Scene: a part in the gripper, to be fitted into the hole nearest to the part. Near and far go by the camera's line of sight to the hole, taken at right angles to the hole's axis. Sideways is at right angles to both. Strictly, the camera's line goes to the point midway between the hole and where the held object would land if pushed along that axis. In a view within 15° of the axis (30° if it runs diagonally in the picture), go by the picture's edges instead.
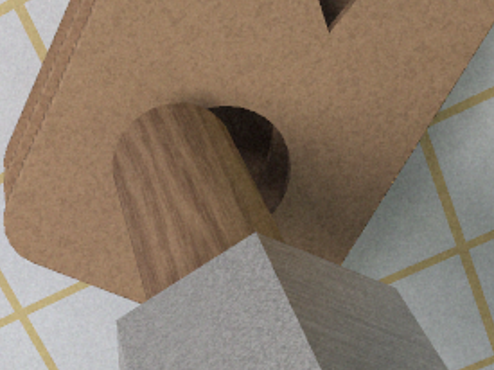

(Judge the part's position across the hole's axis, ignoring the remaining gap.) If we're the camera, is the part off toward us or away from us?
toward us
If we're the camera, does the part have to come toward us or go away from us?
away from us
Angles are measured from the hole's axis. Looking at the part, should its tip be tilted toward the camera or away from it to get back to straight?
away
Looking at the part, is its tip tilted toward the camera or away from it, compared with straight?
toward
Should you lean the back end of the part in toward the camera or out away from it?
toward
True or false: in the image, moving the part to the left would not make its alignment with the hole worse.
False
